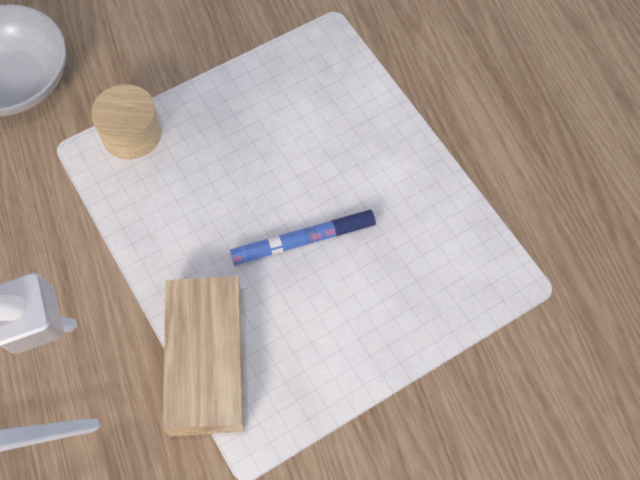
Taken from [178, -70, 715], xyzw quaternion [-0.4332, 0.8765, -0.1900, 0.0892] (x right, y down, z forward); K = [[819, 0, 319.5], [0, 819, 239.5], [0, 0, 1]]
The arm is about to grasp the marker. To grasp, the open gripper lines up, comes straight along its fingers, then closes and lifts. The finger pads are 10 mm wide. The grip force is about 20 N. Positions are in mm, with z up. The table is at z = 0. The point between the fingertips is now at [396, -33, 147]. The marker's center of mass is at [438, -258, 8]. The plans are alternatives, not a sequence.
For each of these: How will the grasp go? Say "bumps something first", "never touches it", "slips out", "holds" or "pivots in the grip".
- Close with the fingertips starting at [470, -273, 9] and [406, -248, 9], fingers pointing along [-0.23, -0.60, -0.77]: holds
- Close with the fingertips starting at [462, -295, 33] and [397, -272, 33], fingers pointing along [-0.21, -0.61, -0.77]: never touches it
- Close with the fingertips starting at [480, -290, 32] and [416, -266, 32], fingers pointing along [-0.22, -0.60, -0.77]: never touches it
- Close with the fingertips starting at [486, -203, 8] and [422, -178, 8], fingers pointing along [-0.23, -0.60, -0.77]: bumps something first
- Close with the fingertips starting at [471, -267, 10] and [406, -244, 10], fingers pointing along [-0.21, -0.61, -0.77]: holds
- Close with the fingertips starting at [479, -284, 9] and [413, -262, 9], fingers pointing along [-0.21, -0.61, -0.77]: holds
